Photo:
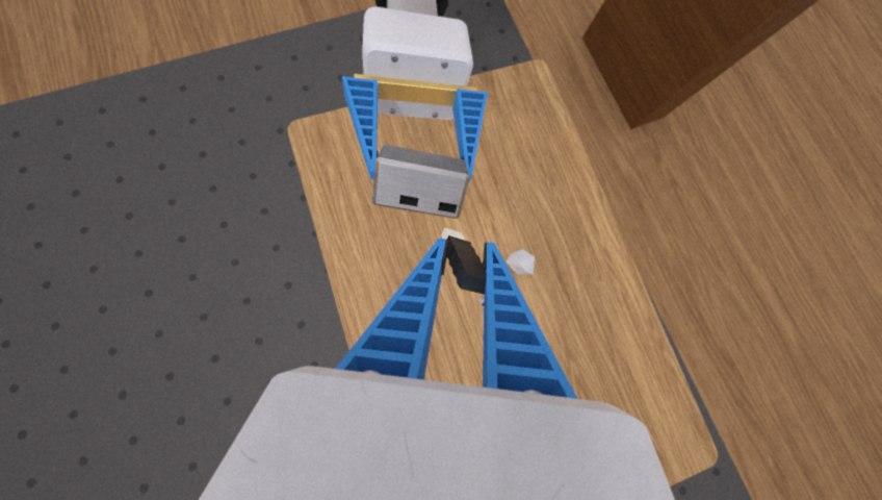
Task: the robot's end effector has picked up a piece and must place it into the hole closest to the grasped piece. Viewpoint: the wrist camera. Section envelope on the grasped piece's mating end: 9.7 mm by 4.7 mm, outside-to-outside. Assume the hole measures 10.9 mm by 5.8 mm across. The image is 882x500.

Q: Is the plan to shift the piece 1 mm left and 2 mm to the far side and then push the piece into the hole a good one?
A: No. That move goes the wrong way. Swing the piece's tail end 10 degrees left and 3 degrees to the far side, pivoting on its leading end. Twist it 12 degrees counterclockwise, as seen from its tail end. Move the piece 1 mm left and 2 mm to the near side. Then guide it straight in.

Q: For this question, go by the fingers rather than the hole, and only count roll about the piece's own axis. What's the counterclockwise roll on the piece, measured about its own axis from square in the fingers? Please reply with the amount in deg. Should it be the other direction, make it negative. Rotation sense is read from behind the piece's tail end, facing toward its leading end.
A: -22
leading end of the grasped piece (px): (451, 233)
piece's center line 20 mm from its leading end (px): (460, 252)
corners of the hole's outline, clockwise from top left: (439, 201), (457, 204), (455, 213), (437, 210)
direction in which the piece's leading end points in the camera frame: [-0.19, -0.49, 0.85]
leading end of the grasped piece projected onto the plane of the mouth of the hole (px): (449, 210)
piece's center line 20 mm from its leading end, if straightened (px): (453, 255)
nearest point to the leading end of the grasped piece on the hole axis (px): (449, 230)
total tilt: 11 degrees
